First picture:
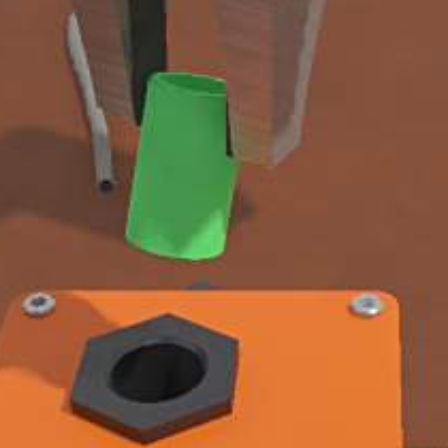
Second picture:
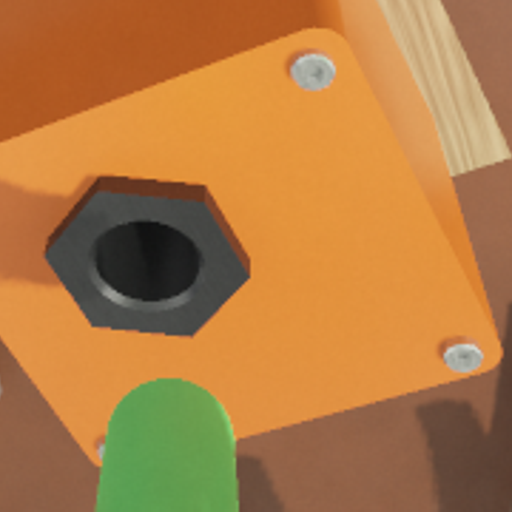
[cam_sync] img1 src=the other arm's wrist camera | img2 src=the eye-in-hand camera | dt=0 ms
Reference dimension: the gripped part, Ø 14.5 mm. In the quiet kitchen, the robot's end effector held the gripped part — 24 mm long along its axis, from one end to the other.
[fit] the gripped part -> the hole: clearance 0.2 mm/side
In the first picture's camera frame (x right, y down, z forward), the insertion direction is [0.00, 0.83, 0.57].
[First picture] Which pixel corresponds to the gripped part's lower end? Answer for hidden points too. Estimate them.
(174, 241)
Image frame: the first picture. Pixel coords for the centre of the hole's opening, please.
(156, 368)
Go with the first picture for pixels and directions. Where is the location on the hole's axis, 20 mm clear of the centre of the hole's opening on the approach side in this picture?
(143, 267)
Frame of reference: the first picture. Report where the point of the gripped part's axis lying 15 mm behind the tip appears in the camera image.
(190, 144)
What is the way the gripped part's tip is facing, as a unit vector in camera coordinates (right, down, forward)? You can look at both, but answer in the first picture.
[-0.20, 0.94, 0.28]
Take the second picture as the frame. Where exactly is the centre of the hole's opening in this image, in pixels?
(146, 266)
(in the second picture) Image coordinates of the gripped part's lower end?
(169, 442)
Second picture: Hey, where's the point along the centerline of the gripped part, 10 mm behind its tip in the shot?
(167, 509)
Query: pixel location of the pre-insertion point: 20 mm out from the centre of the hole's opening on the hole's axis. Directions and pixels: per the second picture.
(130, 404)
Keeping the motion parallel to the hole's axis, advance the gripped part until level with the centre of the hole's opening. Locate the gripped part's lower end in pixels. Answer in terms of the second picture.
(182, 260)
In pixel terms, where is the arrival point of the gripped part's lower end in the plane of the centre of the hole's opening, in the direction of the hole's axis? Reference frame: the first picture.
(188, 371)
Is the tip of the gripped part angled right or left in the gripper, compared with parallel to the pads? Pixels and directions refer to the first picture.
Right
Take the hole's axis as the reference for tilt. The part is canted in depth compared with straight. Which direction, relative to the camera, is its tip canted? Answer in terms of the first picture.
Toward the camera
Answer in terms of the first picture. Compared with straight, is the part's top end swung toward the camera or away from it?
The top end is swung away from the camera.
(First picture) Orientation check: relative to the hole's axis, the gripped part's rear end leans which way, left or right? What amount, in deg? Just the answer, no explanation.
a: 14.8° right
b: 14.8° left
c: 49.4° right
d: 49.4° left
a
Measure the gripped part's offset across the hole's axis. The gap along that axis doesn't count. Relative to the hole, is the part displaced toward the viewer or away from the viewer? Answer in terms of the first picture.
Toward the viewer
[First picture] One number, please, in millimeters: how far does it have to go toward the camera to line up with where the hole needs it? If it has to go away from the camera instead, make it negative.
-1.9 mm
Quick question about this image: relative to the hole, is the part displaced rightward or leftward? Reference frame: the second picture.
It's displaced rightward.
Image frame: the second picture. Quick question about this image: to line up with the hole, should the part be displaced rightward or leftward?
It should be displaced leftward.
